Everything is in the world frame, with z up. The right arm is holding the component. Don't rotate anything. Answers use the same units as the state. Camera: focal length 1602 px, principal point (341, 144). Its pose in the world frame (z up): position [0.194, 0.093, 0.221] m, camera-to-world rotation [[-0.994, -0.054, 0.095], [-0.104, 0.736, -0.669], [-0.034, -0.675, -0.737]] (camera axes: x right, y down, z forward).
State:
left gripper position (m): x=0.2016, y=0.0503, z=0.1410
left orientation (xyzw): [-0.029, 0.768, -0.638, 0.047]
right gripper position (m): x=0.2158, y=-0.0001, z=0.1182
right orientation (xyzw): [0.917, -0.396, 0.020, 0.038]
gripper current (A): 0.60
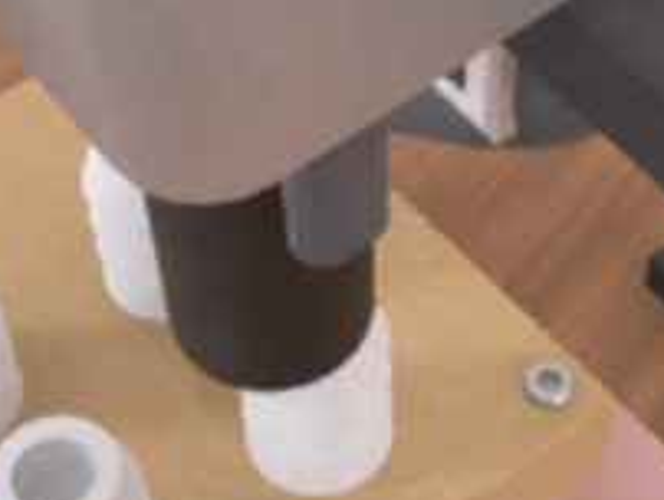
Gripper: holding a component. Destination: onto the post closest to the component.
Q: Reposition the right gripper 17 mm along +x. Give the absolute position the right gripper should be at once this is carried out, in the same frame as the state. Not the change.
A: x=0.2328, y=-0.0001, z=0.1182
